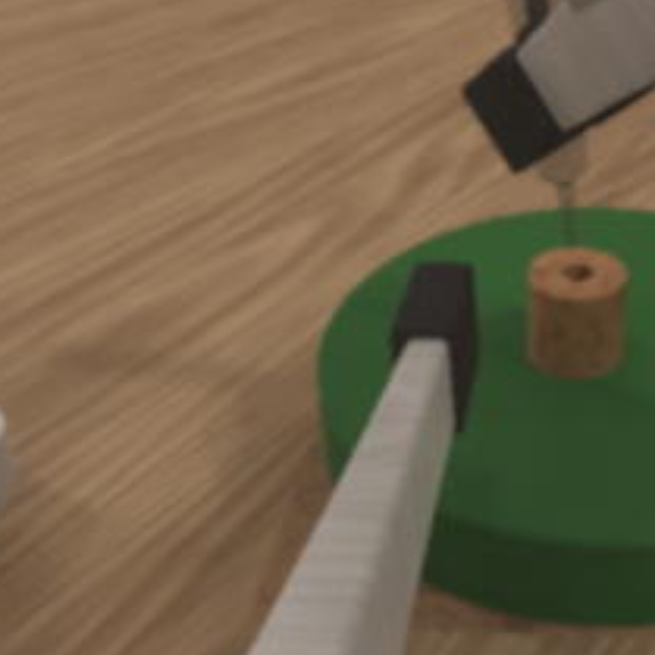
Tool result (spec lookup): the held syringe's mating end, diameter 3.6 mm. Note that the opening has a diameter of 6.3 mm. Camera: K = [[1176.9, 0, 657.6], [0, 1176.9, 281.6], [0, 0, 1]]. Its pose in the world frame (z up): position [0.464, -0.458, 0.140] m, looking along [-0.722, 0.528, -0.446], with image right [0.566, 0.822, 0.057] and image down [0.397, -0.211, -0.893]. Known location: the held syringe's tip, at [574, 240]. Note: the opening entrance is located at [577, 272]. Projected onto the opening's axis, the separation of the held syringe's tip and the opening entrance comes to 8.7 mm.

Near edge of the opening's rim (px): [576, 281]
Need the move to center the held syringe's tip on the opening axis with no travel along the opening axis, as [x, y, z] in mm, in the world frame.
[-2.2, 2.1, 0.3]
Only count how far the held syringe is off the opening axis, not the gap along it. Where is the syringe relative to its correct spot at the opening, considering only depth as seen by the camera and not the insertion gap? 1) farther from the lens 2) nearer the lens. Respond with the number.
2
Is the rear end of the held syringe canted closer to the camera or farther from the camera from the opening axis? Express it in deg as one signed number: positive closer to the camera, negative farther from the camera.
8.4
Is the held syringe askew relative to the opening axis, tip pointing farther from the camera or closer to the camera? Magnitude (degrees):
Farther, 8.4°
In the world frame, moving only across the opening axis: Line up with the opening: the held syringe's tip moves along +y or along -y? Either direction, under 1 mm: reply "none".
+y
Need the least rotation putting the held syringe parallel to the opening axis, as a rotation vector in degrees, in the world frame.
[-11, -3, 1]
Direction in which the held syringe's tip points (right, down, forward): [0.08, 0.76, 0.65]
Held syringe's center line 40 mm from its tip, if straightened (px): [579, 29]
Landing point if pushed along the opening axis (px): [573, 281]
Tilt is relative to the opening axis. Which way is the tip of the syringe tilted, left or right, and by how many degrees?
Right, 8.1 degrees
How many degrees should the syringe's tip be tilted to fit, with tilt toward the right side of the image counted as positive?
-8.1°
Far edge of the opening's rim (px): [577, 264]
